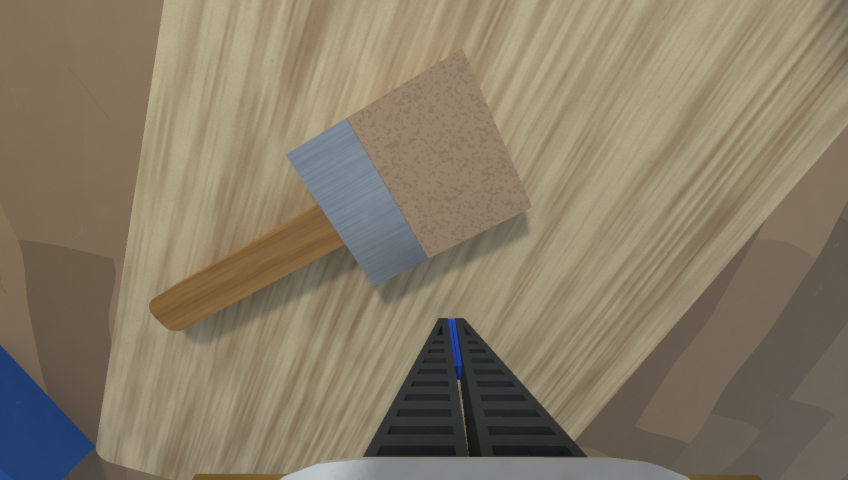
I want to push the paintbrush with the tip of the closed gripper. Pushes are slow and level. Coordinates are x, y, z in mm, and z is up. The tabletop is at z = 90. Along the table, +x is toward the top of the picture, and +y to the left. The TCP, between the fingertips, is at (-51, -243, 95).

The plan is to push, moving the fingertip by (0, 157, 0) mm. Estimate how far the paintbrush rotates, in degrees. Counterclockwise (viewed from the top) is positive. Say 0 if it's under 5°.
0

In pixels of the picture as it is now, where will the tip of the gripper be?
(113, 325)
